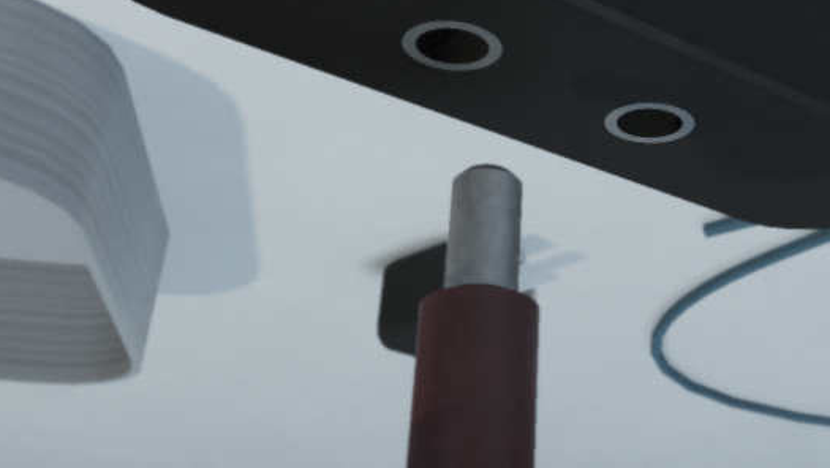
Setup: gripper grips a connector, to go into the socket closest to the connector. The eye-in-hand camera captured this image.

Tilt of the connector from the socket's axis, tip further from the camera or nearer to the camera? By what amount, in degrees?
4° further

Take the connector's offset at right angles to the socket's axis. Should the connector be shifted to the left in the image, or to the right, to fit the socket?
It should be shifted to the left.

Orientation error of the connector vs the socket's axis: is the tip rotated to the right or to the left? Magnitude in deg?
1° left

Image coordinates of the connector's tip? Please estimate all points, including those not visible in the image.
(488, 175)

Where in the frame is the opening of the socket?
(452, 46)

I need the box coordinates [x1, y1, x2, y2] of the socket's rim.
[415, 27, 489, 63]

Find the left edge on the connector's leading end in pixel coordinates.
(463, 173)

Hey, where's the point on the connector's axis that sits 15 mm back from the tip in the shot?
(477, 361)

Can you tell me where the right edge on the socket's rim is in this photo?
(489, 49)

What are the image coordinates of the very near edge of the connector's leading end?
(489, 164)

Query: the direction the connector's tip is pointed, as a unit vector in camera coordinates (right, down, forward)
[0.00, -0.83, 0.56]

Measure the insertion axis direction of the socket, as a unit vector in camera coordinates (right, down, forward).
[0.03, -0.86, 0.50]

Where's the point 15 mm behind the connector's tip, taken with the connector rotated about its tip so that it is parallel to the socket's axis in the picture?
(472, 365)

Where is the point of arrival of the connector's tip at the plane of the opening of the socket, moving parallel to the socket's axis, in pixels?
(497, 52)
